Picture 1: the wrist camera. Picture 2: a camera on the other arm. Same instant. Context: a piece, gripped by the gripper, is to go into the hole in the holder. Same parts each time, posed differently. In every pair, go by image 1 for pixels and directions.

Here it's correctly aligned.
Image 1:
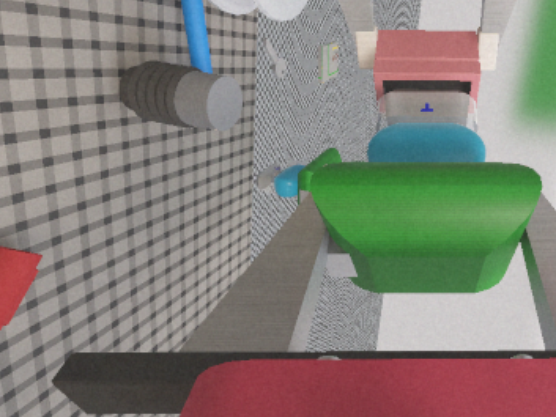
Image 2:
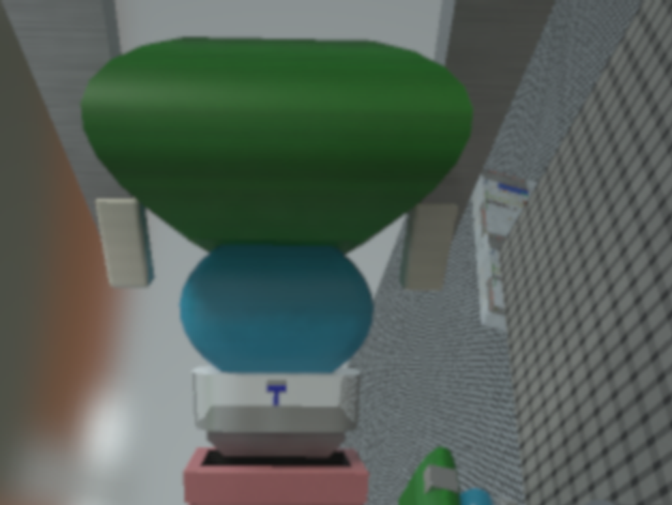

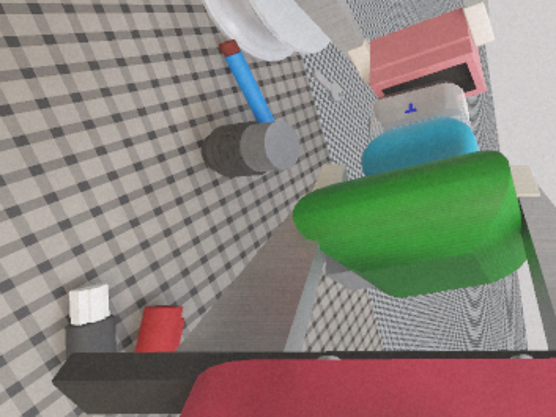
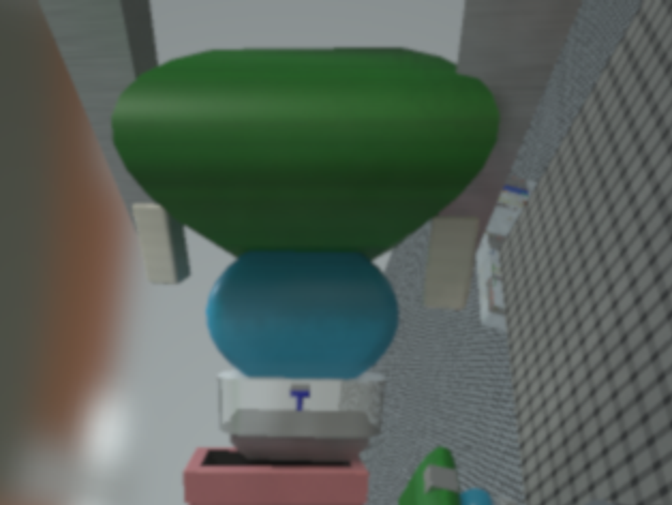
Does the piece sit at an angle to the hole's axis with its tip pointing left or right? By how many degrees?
0°

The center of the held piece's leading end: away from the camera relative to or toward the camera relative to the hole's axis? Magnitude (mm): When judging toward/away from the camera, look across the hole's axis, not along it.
Away, 2.0 mm

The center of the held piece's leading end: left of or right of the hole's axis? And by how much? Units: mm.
Left, 5.1 mm

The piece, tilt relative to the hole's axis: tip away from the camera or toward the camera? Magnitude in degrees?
0°
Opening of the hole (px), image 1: (429, 89)
